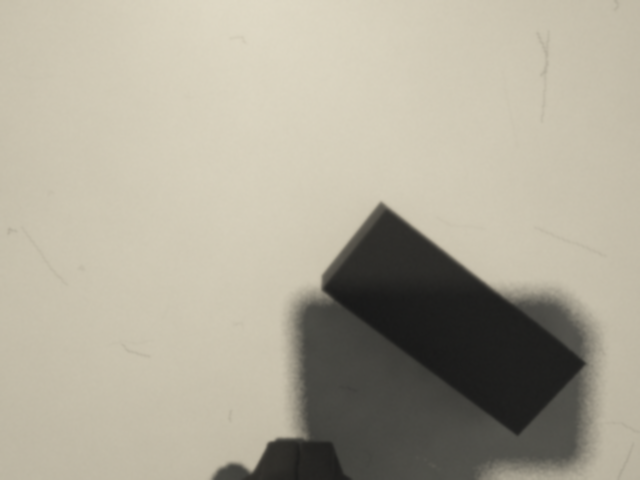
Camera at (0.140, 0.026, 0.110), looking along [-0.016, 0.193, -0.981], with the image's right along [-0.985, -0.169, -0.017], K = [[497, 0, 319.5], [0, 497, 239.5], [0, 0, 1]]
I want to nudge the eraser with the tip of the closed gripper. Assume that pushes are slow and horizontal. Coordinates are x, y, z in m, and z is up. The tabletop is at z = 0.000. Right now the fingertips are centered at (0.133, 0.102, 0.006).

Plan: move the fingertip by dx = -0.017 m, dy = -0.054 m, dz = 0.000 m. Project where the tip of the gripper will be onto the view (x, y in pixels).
(421, 265)

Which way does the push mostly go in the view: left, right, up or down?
up

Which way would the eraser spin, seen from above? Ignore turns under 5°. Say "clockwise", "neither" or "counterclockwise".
clockwise
